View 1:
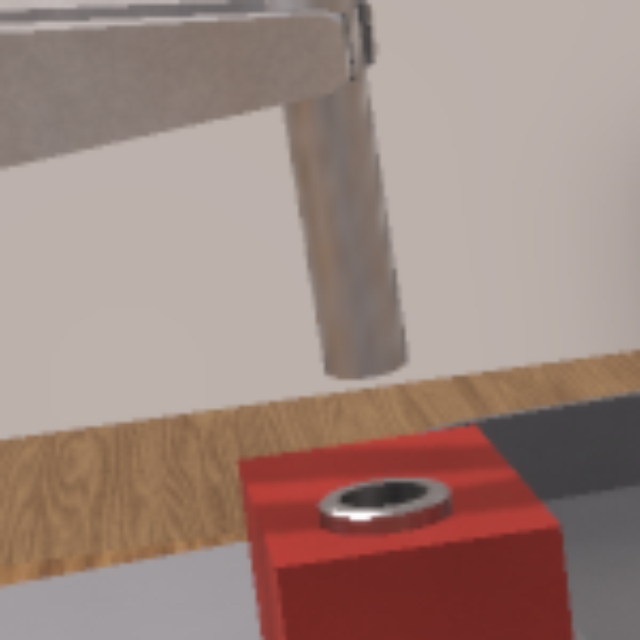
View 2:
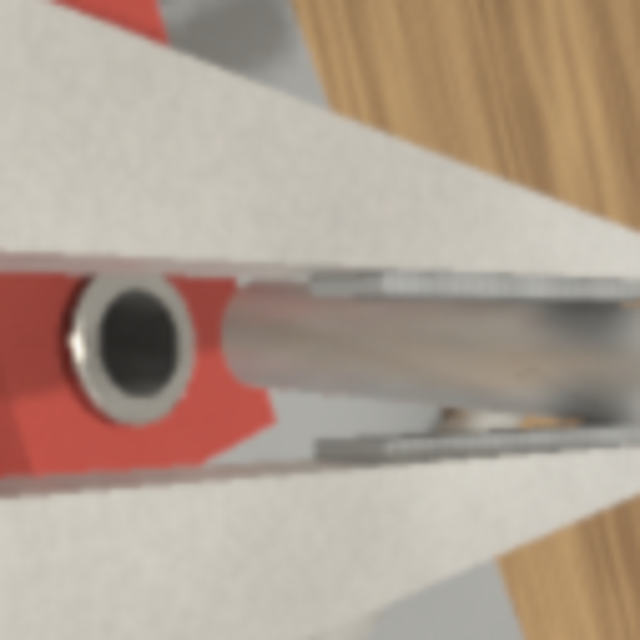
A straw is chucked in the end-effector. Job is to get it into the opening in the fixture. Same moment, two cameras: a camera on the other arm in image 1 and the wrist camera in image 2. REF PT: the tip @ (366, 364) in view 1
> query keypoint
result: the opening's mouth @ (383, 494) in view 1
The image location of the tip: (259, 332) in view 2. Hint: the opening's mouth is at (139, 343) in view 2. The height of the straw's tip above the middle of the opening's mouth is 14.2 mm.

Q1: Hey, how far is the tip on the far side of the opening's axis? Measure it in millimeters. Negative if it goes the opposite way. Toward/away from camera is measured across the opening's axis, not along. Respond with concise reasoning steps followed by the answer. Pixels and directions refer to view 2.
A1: View 2: tip at (259, 332), opening at (139, 343)
View 1: tip at (366, 364), opening at (383, 494)
Let g be the gap along the axis, d the offset away from view 2's camera, and s the offset downward in view 2
s ≈ 0.0 mm
In view 2 it looks 9.8 mm out along the axis: 0.69 g + 0.72 d = 9.8
In view 1 it looks 13.8 mm out along the axis: 0.97 g - 0.04 d - 0.26 s = 13.8
Solving: g = 14.2 mm, d = 0.0 mm
Answer: 0.0
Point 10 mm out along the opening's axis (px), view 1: (372, 403)
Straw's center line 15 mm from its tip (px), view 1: (345, 227)
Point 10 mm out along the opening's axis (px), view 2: (223, 336)
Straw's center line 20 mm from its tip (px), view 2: (449, 349)
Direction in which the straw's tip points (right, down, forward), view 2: [-0.81, -0.07, 0.59]
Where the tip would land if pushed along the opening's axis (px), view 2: (138, 343)
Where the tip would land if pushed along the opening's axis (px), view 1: (382, 494)
